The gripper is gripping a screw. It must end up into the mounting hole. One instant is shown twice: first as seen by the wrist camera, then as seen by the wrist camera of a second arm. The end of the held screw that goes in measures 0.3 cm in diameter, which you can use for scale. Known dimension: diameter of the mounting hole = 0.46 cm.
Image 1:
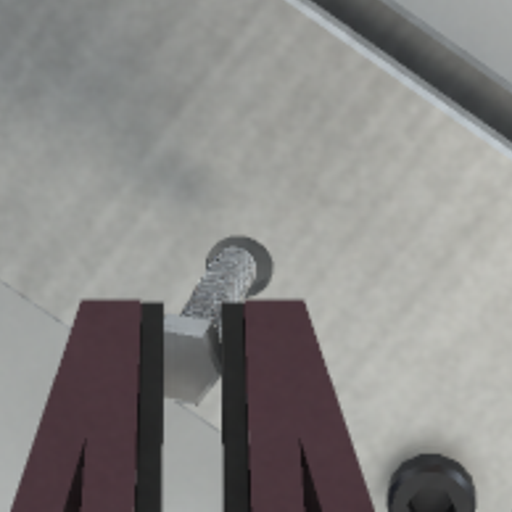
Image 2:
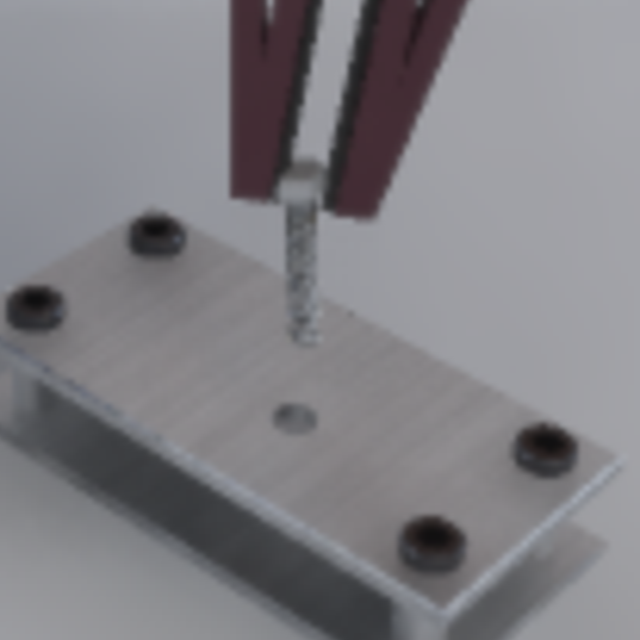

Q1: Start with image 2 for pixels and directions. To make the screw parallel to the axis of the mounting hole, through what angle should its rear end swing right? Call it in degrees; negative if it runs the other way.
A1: 6
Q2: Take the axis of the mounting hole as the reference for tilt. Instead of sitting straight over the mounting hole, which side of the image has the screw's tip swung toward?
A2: Right
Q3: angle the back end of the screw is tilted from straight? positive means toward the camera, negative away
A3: -6°
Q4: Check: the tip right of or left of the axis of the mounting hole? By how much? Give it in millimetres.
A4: right, 0.2 mm
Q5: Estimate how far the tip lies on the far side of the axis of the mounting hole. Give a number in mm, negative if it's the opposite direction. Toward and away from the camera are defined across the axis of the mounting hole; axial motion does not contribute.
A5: 3.3
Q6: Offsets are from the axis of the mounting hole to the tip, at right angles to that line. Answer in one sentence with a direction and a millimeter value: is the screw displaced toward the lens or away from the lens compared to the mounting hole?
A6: It is displaced 3.3 mm away from the lens.
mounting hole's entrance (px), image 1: (239, 267)
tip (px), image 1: (234, 267)
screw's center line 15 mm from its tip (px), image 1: (187, 349)
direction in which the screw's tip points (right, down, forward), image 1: [0.20, -0.16, 0.97]
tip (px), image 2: (304, 339)
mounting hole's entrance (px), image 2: (294, 419)
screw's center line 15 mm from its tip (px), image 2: (300, 197)
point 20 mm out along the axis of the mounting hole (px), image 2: (310, 247)
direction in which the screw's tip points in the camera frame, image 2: [0.06, 0.84, 0.54]
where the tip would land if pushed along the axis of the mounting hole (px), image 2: (298, 397)
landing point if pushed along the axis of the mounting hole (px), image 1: (242, 222)
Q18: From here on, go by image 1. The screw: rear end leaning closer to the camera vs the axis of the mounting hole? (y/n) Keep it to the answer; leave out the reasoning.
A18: yes
